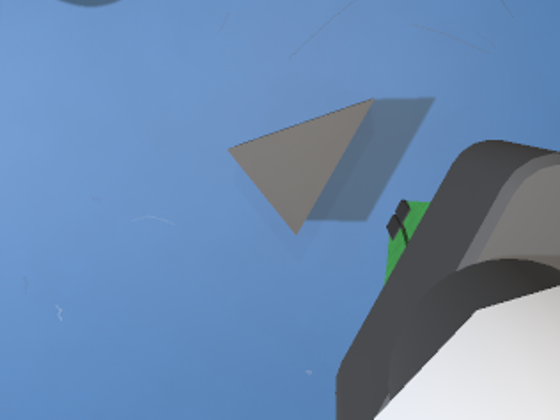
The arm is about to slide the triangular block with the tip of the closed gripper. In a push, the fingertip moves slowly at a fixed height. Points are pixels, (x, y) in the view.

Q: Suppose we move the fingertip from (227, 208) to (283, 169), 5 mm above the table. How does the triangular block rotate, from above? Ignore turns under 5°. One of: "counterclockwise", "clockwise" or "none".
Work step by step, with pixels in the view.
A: In the view, it goes mostly right.
The center of mass is at (301, 157).
The push's line passes through the center of mass.
Pushing right, through the center of mass, slides it with almost no turn.
Answer: none
